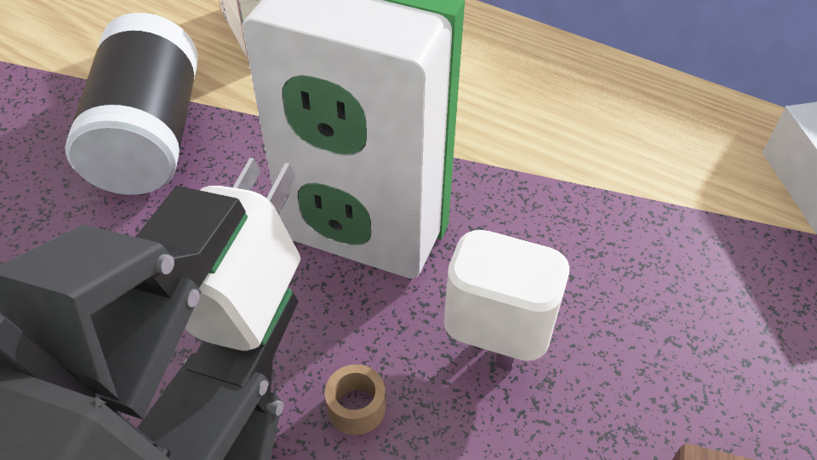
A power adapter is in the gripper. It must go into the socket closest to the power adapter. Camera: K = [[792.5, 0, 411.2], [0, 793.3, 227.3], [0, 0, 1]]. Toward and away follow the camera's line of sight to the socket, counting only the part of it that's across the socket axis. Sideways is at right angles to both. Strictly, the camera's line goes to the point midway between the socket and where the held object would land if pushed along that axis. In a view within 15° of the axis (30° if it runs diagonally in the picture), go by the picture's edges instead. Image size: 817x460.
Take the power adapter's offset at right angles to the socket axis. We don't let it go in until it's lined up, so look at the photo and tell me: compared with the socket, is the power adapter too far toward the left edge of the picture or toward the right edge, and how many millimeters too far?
Toward the left edge, 2 mm
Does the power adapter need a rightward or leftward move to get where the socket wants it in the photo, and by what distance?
Rightward, 2 mm
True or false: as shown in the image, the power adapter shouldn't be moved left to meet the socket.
True
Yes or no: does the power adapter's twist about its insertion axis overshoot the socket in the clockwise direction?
No
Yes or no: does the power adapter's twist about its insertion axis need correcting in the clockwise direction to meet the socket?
Yes
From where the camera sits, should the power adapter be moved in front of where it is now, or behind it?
in front
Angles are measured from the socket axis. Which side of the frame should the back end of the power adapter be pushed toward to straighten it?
Left
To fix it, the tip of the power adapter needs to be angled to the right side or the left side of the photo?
It needs to be angled to the right side.
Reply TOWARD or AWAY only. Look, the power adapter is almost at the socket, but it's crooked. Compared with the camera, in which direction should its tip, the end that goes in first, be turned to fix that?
AWAY
